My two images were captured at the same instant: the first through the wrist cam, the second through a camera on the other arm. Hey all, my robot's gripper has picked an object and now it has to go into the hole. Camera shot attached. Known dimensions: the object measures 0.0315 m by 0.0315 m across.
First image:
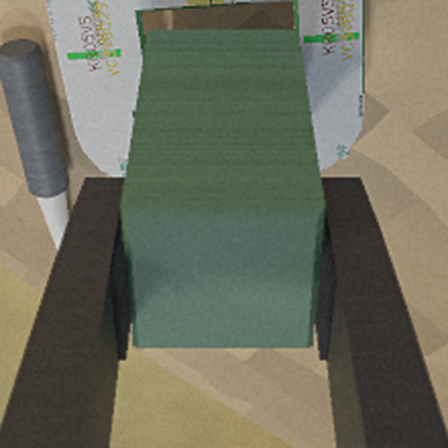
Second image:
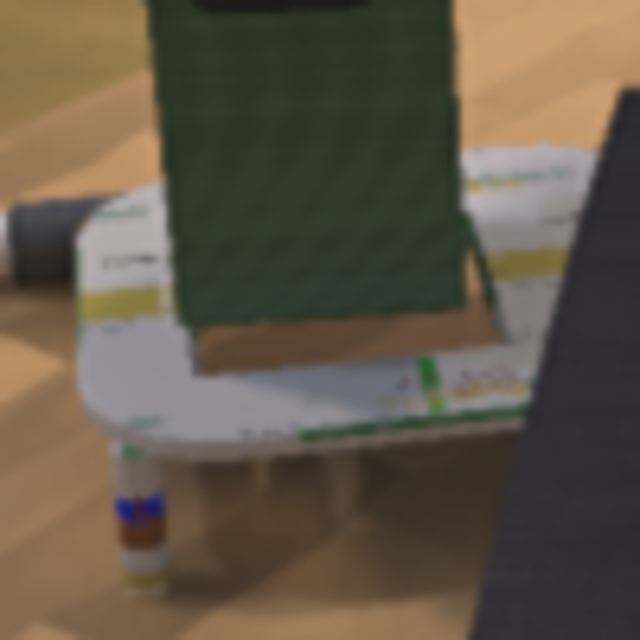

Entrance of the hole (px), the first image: [223, 75]
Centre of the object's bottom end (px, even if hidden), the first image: [222, 91]
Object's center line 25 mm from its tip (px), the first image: [222, 156]
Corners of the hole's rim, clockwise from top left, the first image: [139, 13], [293, 2], [300, 132], [160, 141]
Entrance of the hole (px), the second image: [340, 290]
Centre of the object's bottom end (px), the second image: [325, 257]
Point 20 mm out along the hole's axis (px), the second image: [331, 133]
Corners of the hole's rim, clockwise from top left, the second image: [187, 242], [464, 216], [502, 341], [201, 373]
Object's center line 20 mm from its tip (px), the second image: [314, 100]
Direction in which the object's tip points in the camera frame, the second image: [-0.03, 0.91, 0.41]
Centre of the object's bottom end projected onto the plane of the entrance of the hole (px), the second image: [327, 291]
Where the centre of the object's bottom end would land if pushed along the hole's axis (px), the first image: [223, 81]

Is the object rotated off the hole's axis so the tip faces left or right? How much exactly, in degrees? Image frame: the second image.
1° right

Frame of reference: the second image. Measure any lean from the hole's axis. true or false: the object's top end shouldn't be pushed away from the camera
false

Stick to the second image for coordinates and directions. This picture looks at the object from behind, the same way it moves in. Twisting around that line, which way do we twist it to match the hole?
Counterclockwise.

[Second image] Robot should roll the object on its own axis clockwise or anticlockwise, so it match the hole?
anticlockwise

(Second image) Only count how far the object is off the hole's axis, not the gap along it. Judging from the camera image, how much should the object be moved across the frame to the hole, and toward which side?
1.4 mm toward the right

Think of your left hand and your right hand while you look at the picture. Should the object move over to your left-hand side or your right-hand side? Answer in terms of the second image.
It should move over to the right-hand side.
